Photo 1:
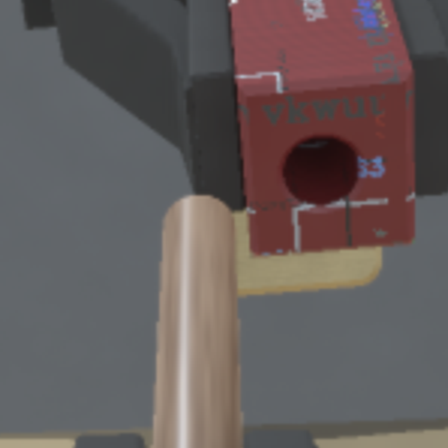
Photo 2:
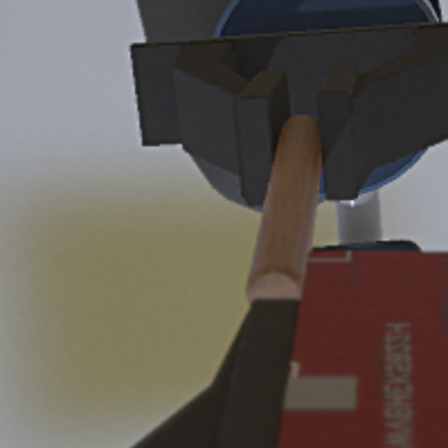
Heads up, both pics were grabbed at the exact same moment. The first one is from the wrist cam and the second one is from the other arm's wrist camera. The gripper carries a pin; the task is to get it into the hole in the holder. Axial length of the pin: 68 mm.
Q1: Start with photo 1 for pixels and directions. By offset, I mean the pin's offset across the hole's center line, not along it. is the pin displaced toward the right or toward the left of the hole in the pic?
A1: toward the left
